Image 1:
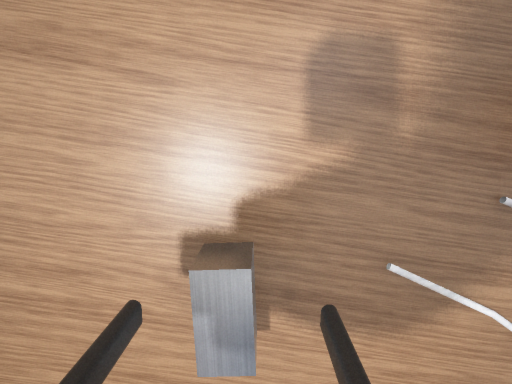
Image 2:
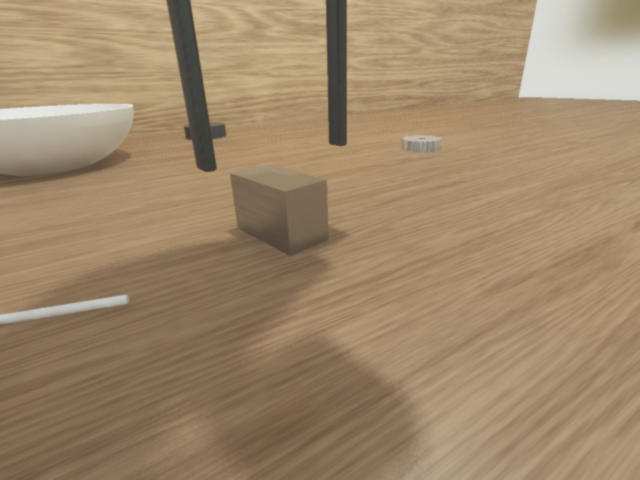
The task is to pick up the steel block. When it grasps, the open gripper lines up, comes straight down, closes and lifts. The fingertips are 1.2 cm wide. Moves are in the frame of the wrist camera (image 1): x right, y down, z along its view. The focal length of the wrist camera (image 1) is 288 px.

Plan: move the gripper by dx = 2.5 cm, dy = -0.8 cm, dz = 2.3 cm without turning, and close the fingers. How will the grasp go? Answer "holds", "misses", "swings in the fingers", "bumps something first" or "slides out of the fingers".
bumps something first
